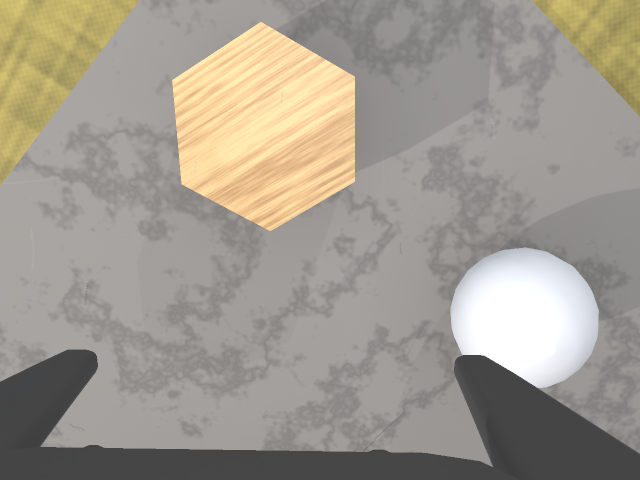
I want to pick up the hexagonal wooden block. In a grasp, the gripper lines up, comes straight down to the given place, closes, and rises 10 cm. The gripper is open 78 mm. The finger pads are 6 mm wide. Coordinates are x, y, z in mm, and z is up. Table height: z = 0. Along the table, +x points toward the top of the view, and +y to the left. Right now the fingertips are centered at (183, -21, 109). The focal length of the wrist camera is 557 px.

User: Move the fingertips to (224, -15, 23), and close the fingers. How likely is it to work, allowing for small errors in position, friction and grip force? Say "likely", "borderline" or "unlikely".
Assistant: likely

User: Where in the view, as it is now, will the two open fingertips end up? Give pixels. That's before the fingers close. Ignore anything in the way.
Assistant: (165, 131) and (391, 134)

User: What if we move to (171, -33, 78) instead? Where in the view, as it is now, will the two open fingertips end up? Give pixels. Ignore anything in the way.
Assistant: (189, 343) and (469, 347)

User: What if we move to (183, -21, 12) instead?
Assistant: (196, 236) and (398, 239)

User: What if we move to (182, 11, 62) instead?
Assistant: (53, 285) and (312, 288)
